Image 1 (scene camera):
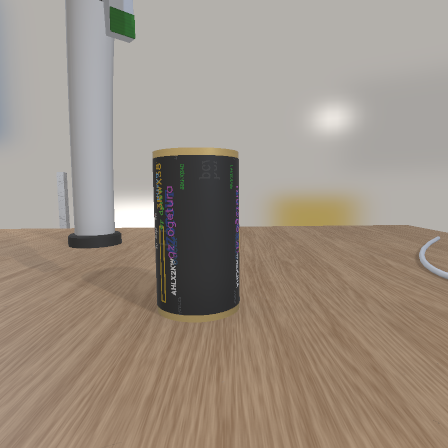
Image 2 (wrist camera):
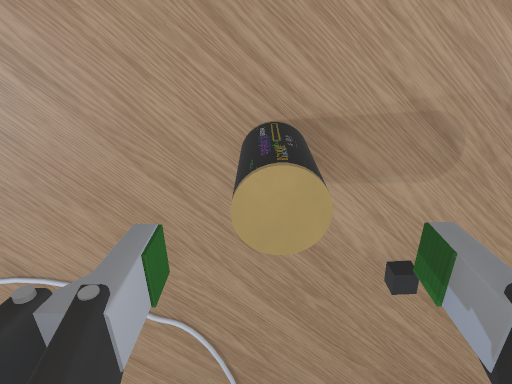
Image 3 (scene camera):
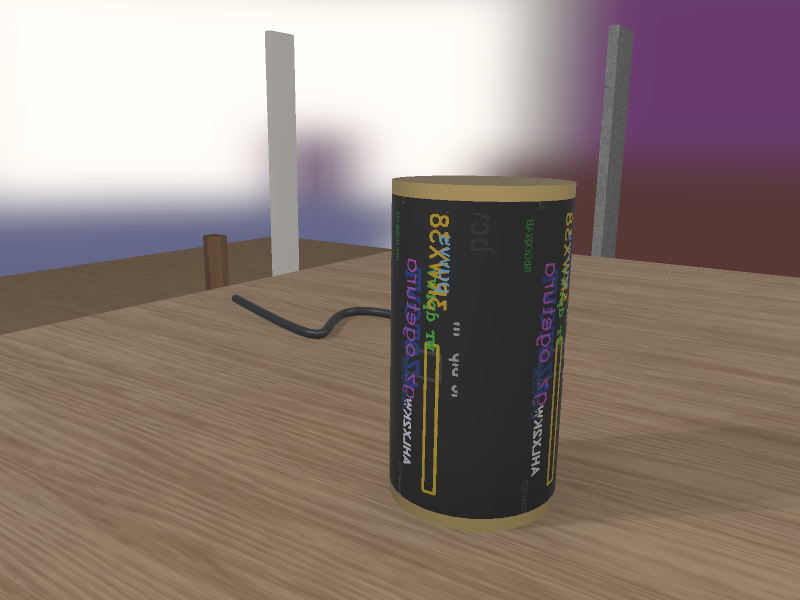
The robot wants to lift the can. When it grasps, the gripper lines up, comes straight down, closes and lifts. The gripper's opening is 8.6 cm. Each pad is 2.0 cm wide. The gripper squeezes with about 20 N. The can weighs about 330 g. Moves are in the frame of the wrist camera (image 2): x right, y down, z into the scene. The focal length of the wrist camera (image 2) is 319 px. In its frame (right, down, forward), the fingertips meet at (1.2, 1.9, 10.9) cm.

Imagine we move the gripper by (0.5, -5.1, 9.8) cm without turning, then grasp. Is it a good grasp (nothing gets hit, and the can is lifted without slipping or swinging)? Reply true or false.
false

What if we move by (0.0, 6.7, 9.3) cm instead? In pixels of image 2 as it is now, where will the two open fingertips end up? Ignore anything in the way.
(207, 327) and (343, 327)
